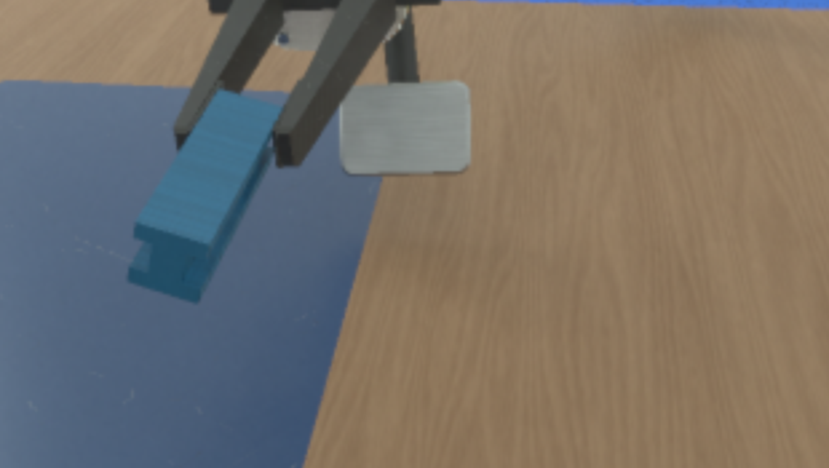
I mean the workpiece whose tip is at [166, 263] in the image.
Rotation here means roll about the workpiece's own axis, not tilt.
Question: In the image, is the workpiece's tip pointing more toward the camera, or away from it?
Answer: Toward
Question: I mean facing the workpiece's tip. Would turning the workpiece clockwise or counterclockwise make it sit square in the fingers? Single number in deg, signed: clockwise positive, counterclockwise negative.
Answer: -18
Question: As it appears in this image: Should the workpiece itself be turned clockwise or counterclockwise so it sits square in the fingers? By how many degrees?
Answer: 18 degrees counterclockwise
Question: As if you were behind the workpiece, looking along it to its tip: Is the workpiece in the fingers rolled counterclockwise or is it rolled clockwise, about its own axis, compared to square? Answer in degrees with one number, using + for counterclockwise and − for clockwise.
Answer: +18
